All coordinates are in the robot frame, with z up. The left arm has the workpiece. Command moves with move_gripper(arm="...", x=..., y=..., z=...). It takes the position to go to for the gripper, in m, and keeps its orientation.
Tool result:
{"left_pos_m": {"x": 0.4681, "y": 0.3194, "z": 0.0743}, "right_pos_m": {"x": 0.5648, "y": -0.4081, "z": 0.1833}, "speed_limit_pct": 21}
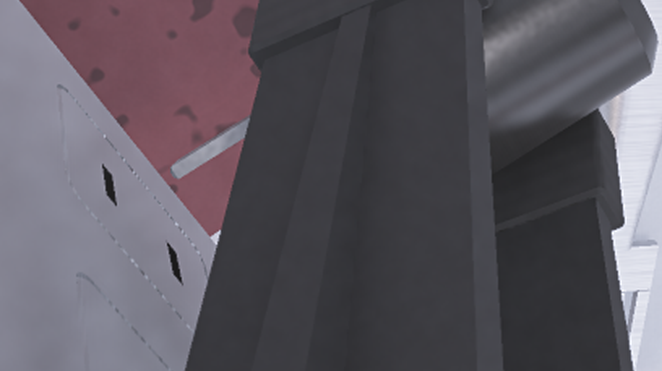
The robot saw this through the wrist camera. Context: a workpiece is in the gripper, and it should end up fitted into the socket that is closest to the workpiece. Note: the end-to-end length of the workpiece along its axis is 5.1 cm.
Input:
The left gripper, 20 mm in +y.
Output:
move_gripper(arm="left", x=0.4681, y=0.3394, z=0.0743)

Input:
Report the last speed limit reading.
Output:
21%
